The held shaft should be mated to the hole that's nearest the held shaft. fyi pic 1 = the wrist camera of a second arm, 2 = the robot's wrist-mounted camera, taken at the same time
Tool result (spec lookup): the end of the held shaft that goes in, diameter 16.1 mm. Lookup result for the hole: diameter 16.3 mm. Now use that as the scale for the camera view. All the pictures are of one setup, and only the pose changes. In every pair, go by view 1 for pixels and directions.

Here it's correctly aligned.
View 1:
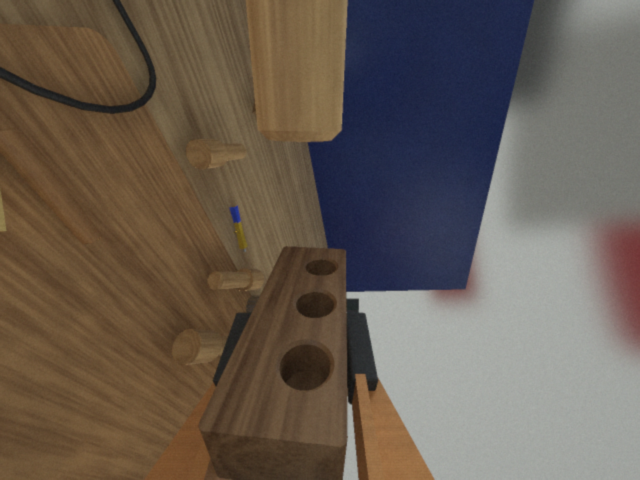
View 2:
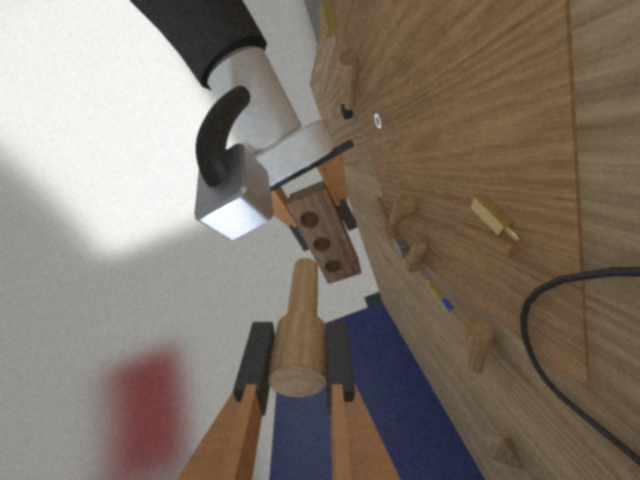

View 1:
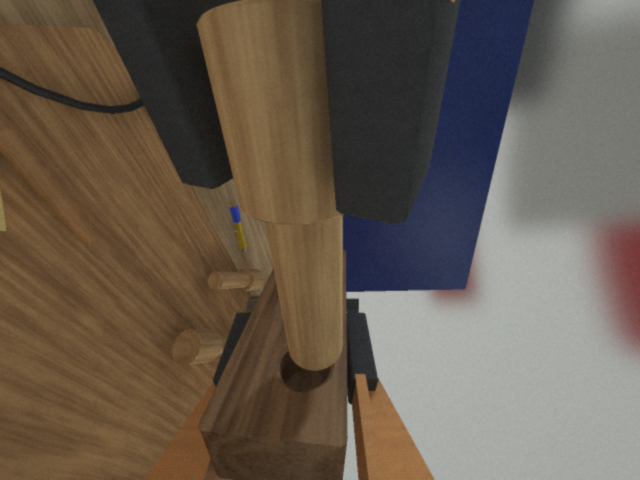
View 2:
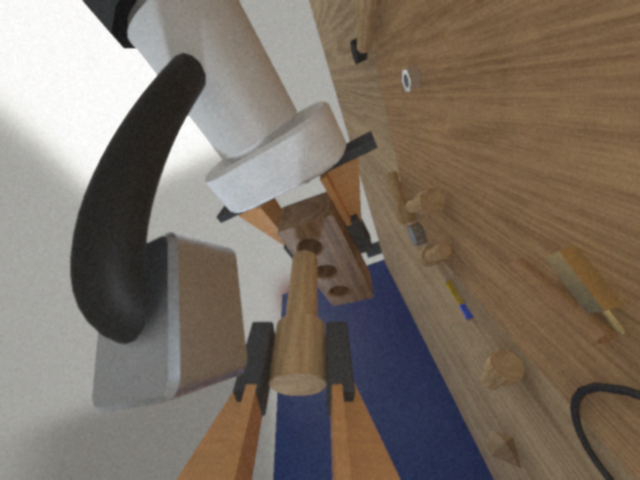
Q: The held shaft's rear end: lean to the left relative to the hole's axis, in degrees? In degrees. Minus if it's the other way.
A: 4
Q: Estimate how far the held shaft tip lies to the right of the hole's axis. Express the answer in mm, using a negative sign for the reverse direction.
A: 3
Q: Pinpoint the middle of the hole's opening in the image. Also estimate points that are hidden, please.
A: [305, 362]
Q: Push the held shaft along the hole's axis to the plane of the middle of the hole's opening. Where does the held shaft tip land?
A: [315, 363]

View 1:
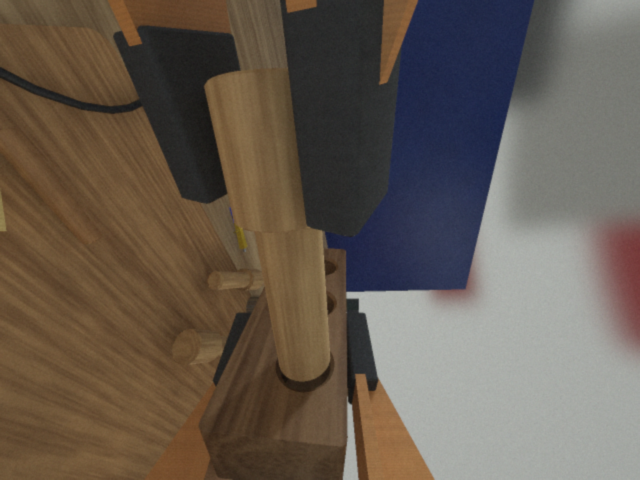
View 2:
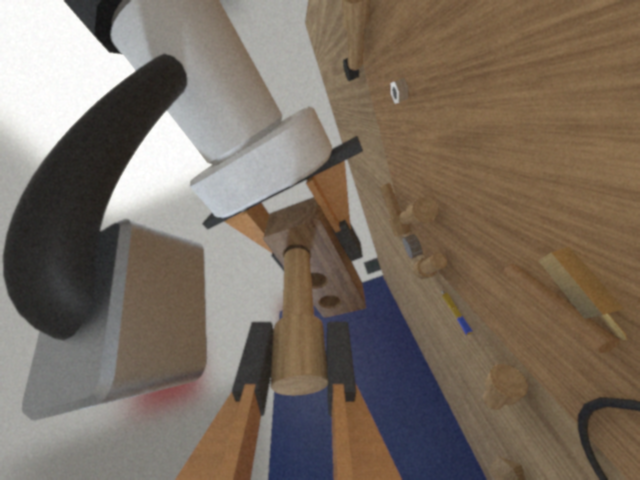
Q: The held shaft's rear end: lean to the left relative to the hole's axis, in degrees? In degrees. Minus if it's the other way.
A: 4
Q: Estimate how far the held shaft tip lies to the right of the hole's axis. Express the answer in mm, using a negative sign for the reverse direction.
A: 0
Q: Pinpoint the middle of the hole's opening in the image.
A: [305, 362]
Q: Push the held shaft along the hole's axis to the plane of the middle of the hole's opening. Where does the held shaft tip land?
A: [305, 362]

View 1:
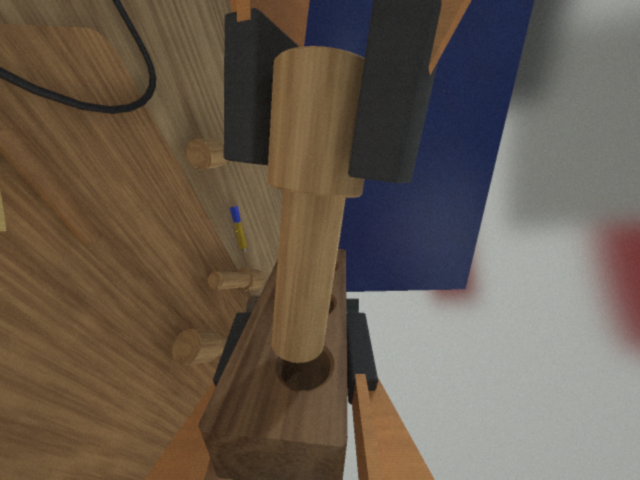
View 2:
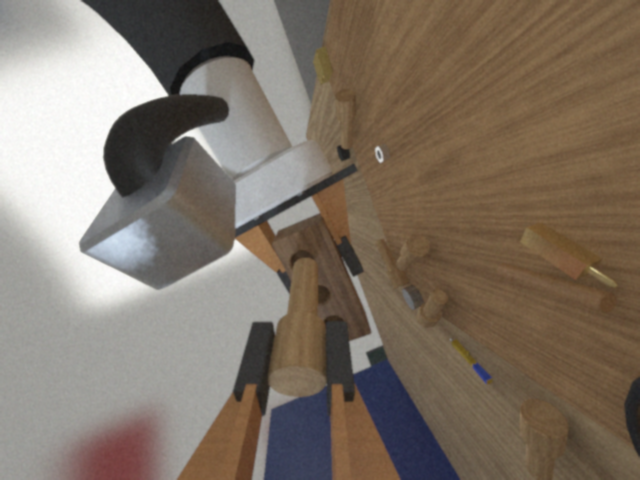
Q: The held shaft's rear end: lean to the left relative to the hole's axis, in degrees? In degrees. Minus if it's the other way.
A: -7
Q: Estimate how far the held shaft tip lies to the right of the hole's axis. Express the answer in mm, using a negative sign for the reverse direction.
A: -2
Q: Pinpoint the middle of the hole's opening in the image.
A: [305, 362]
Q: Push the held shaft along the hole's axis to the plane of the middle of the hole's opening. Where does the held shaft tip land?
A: [297, 359]
